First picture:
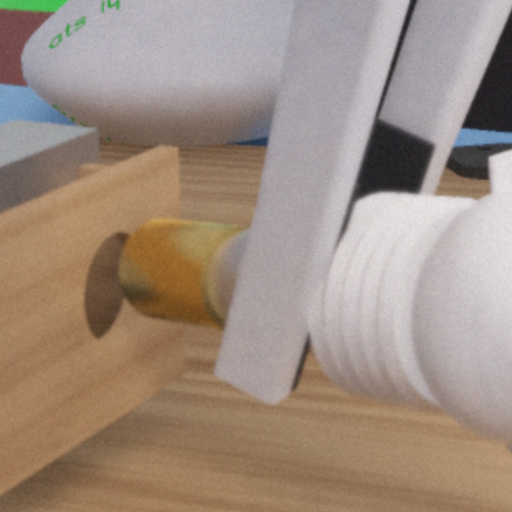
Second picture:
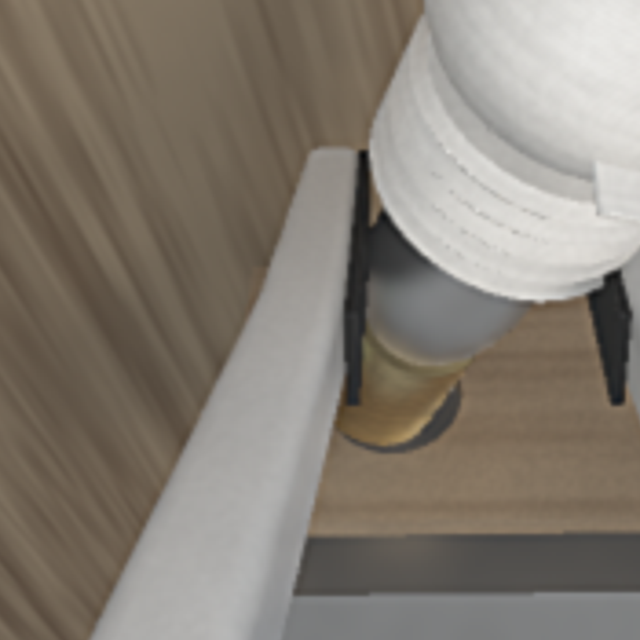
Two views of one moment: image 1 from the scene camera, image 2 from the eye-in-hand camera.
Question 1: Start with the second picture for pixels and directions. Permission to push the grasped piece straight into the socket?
Not yet. Tilt the grasped piece's back end 18 degrees left and 10 degrees to the far side, pivoting on its tip. Shift the grasped piece 0.2 cm right and 0.3 cm to the far side. Then push it straight in.
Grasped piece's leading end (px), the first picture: (156, 268)
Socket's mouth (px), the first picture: (115, 288)
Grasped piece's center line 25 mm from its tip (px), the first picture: (276, 283)
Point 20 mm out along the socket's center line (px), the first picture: (236, 308)
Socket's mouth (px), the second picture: (393, 393)
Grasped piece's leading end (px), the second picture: (374, 388)
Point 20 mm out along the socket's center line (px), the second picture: (386, 287)
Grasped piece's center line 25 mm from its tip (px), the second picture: (442, 279)
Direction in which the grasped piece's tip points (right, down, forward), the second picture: [-0.30, 0.60, 0.74]
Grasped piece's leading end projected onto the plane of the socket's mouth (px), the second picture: (376, 417)
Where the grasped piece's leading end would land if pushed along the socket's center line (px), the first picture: (121, 263)
